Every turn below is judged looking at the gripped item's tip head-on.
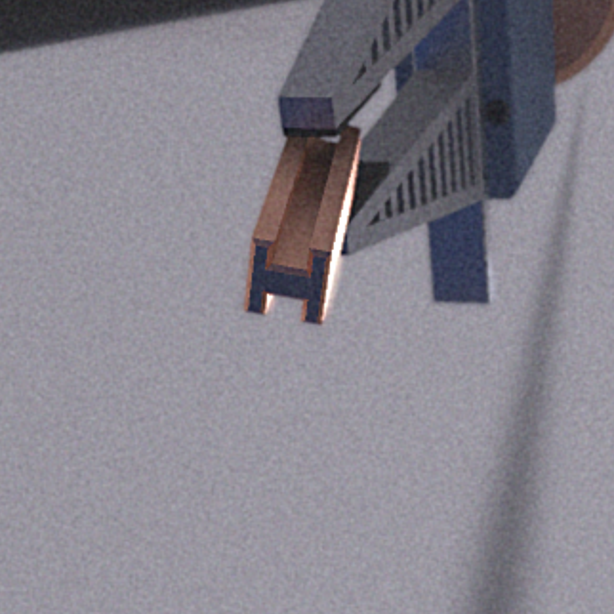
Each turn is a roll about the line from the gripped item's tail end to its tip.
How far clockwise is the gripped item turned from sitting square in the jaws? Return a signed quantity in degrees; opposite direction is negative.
13
